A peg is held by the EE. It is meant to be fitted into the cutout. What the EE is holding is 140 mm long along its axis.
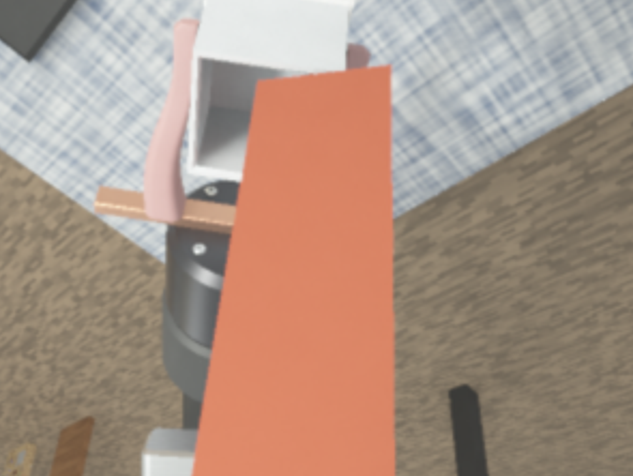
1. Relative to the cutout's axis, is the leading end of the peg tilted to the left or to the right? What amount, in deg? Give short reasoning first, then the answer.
Leading end at (327, 127)
50 mm back along its center line: (318, 254)
If it were straight, that would be at (318, 254)
The difference has a component of 0.0 px to the right
At about 4.02 px/mm, that's 0.0 / 4.02 = 0.0 mm
Its tail end leans asin(0.0 / 50) = 0° that way
Final answer: 0 degrees
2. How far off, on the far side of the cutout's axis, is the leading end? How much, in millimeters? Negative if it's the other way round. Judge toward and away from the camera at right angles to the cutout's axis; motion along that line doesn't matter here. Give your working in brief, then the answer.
Leading end at (327, 127), cutout at (258, 127)
Gap along the axis ≈ 2.6 mm
Pushed straight in, it lands at (328, 122)
Its miss has a component of 11.6 px nearer to the camera
Scale that way ≈ 2.99 px/mm
Offset = 11.6 / 2.99 = 3.9 mm
Final answer: -3.9
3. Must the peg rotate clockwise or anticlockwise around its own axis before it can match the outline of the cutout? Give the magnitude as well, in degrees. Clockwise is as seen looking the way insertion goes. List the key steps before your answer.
Across its leading end, its midline runs from (271, 133) to (386, 121)
Matched to the cutout, that would run from (271, 119) to (383, 136)
So it's rolled about 17° anticlockwise
Final answer: Clockwise, 17 degrees
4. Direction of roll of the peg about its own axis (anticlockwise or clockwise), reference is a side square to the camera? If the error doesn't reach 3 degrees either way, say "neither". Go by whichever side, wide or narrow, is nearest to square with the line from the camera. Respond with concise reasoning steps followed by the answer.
Across its leading end, its midline runs from (271, 133) to (386, 121)
Square to the camera, that would run from (271, 126) to (385, 128)
So it's rolled about 8° anticlockwise
Final answer: Anticlockwise
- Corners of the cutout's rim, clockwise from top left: (201, 59), (333, 80), (307, 185), (195, 168)
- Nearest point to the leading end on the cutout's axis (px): (258, 133)
